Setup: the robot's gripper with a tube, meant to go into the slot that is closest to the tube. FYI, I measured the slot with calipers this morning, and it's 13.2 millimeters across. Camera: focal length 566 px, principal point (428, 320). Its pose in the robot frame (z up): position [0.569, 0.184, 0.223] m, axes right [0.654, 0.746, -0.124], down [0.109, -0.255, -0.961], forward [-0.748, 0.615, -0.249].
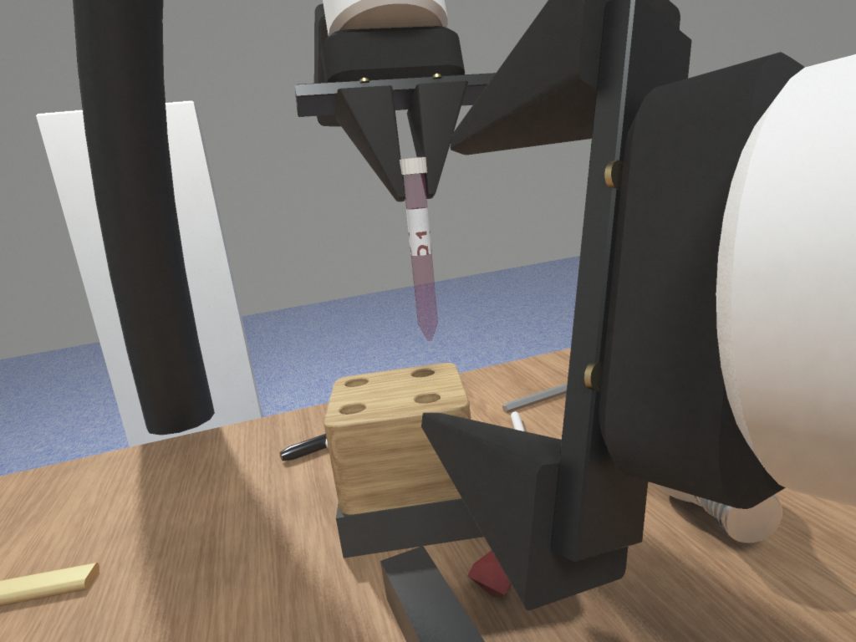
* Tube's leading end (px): (429, 340)
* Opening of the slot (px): (427, 397)
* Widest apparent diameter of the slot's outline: 26 px
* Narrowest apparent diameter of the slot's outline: 10 px
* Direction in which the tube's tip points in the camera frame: [0.09, 0.97, 0.24]
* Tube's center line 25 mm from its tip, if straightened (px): (423, 291)
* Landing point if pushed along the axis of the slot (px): (436, 393)

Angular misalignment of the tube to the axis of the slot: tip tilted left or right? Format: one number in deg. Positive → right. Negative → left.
-2

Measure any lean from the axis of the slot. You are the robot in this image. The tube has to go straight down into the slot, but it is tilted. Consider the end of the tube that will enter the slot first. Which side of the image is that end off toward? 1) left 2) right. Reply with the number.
1

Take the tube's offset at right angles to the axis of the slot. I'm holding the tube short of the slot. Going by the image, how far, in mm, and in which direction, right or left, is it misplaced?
4.8 mm, right

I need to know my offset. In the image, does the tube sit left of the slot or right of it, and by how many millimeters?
Right of it, 4.8 mm

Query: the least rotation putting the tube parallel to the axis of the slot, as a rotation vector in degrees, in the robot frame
[2, -1, 0]

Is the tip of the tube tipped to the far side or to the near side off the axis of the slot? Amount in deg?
0 deg

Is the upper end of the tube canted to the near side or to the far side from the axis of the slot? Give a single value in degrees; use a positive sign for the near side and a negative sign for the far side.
0

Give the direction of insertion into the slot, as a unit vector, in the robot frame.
[0.00, 0.00, -1.00]

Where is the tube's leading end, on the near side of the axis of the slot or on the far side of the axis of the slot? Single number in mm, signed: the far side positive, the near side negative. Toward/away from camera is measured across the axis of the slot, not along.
3.9

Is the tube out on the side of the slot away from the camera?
Yes

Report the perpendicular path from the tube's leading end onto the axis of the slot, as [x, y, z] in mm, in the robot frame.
[0.1, -6.2, 0.0]
